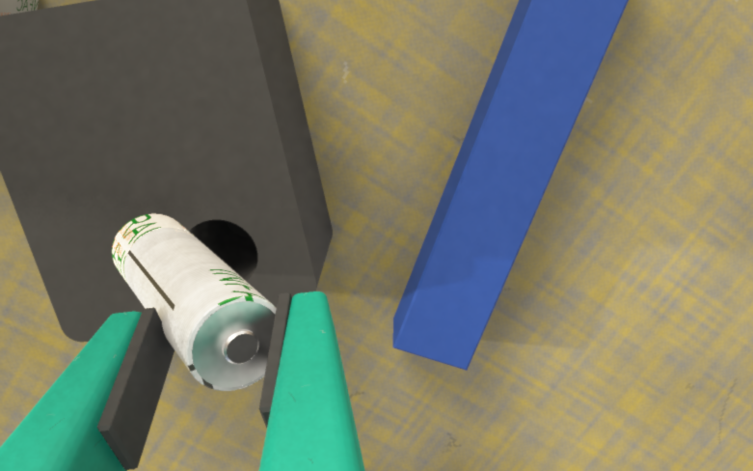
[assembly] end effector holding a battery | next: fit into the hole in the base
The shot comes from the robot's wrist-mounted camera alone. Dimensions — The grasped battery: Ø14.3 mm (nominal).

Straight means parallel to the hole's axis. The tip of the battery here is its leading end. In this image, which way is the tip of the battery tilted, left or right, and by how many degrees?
Left, 32 degrees
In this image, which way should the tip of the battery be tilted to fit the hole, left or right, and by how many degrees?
Right, 32 degrees
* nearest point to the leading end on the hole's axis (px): (210, 267)
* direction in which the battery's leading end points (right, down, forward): [-0.60, -0.24, 0.76]
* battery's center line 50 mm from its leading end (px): (239, 344)
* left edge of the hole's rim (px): (181, 256)
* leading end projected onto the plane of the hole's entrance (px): (163, 237)
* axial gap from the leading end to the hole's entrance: 7.0 mm
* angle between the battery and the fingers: 36°
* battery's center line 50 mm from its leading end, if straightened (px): (14, 381)
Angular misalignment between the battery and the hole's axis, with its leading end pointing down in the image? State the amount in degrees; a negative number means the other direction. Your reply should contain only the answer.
0
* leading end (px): (151, 248)
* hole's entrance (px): (219, 255)
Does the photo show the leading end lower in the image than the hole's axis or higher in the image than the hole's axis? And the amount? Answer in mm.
higher, 4.4 mm
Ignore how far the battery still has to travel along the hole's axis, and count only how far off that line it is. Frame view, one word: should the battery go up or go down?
down
